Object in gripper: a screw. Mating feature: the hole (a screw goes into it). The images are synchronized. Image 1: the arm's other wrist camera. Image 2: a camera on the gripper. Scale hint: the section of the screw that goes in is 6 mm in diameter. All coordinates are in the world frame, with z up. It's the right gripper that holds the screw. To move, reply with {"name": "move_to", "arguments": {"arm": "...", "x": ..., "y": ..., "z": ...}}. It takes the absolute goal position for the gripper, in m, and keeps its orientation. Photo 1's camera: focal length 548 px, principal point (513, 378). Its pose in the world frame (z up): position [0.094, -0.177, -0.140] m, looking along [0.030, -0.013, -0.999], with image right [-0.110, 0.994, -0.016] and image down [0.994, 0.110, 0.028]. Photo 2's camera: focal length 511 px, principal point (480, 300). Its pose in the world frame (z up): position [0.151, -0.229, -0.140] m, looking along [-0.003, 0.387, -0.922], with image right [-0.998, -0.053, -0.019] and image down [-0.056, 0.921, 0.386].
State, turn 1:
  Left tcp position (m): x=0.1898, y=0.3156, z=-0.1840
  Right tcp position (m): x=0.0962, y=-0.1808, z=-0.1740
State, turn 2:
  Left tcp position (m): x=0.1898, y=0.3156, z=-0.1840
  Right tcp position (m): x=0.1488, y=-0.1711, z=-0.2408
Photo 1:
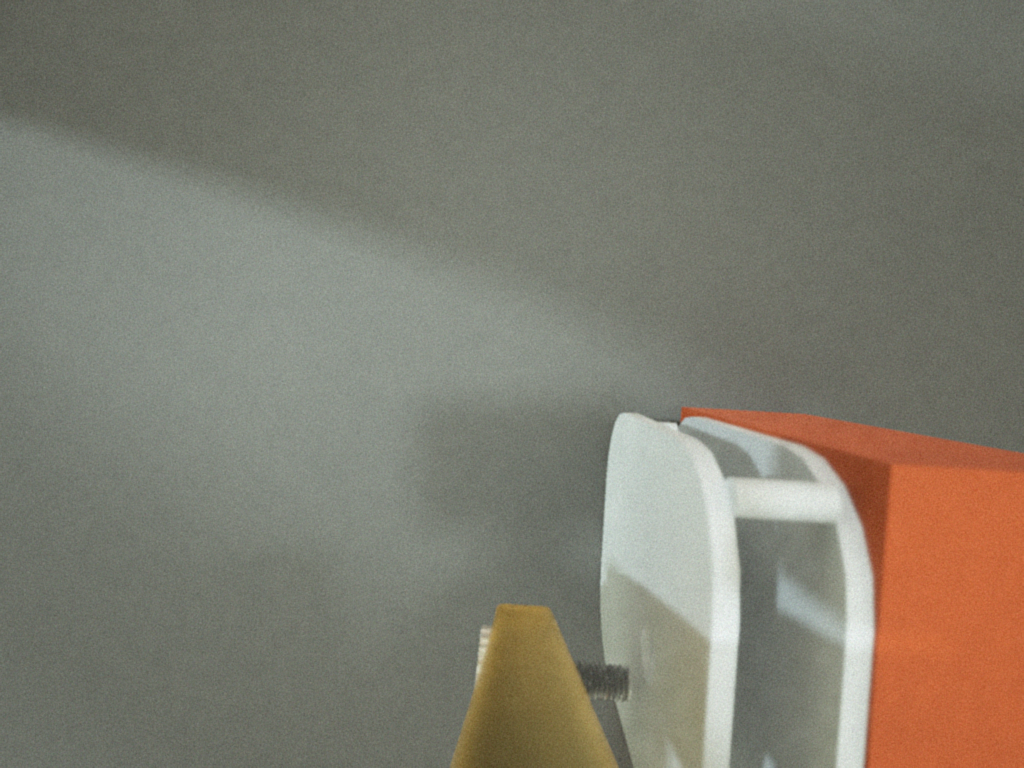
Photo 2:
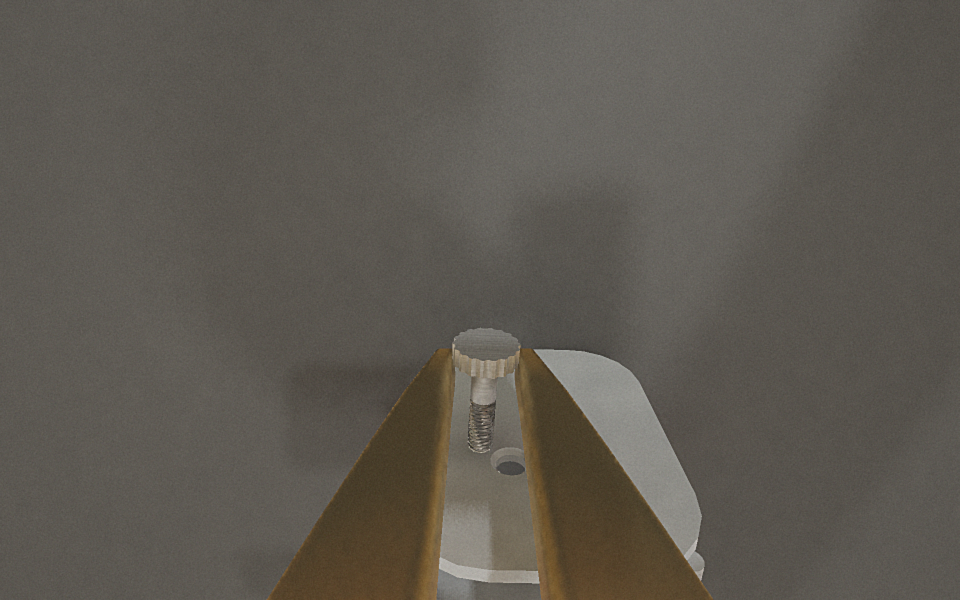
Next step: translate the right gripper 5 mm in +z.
{"name": "move_to", "arguments": {"arm": "right", "x": 0.1488, "y": -0.1711, "z": -0.2358}}
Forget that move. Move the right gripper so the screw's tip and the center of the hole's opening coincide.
{"name": "move_to", "arguments": {"arm": "right", "x": 0.1415, "y": -0.1690, "z": -0.2385}}
